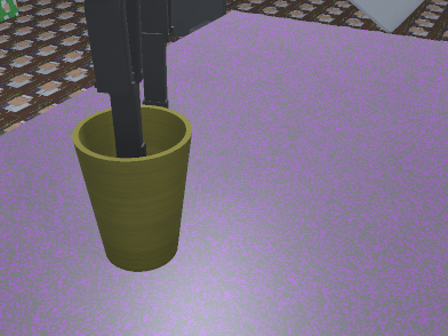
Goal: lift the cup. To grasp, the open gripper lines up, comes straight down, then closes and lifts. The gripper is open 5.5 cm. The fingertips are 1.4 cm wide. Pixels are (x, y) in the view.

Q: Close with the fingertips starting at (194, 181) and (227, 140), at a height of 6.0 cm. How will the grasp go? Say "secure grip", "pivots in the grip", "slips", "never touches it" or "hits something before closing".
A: hits something before closing
